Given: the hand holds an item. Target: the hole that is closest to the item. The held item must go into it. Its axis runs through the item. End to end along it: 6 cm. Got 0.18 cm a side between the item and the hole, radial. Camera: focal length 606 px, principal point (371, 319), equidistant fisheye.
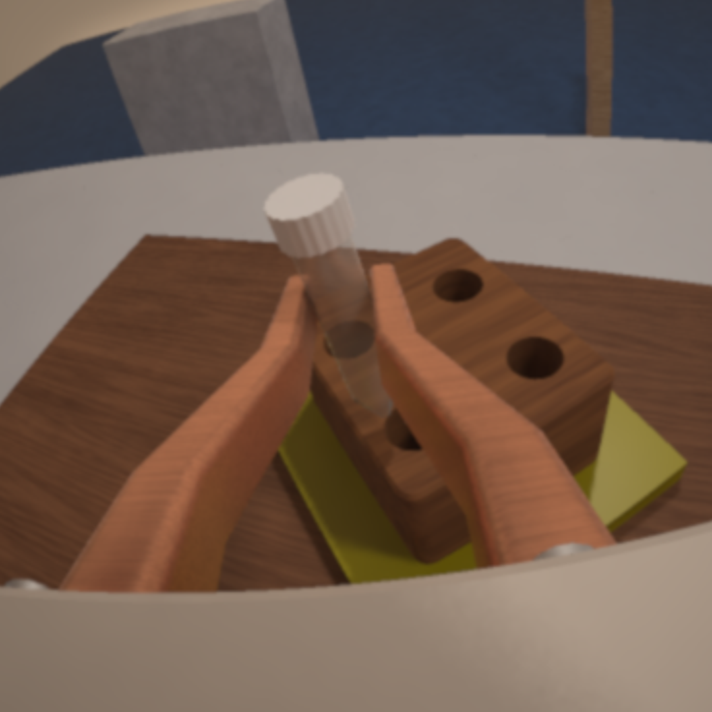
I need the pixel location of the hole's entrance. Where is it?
(414, 425)
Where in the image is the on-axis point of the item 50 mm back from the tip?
(319, 240)
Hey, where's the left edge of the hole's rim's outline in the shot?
(384, 432)
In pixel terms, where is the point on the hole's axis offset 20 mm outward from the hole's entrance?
(403, 368)
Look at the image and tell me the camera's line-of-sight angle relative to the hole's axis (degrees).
37°
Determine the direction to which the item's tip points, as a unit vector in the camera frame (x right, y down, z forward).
[0.24, 0.71, 0.67]
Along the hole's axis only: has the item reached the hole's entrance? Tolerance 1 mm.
no
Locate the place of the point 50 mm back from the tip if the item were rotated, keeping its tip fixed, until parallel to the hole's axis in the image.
(339, 236)
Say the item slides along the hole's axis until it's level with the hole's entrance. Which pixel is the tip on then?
(387, 424)
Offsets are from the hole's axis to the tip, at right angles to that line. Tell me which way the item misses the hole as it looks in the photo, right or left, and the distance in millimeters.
Left, 6 millimeters
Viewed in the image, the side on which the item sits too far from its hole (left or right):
Left
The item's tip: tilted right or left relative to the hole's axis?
right
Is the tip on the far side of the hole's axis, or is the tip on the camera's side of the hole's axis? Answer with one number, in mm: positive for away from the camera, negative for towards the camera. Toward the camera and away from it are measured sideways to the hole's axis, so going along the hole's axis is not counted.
+2
